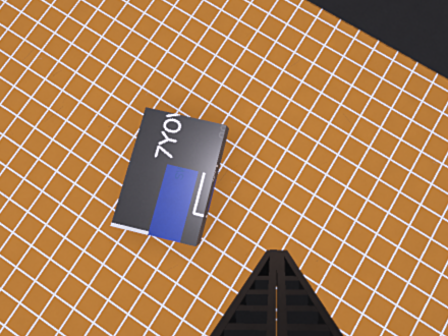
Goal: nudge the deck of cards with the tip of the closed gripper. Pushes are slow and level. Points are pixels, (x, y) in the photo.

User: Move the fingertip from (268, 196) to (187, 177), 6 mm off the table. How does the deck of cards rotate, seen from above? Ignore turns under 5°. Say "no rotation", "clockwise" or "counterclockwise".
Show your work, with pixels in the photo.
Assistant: In the photo, it goes mostly left.
The center of mass is at (173, 174).
The push's line passes through the center of mass.
Pushing left, through the center of mass, slides it with almost no turn.
Answer: no rotation
